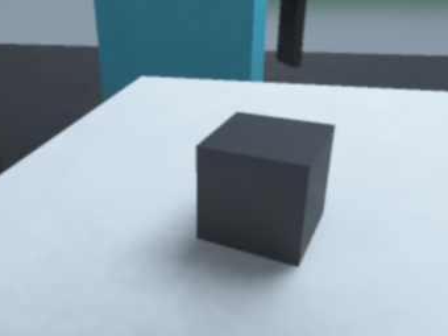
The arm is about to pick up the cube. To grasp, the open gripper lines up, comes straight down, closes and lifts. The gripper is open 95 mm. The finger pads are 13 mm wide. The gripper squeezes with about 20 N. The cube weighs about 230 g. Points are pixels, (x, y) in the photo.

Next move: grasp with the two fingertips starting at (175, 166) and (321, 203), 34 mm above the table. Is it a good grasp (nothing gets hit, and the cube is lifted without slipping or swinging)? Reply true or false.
true
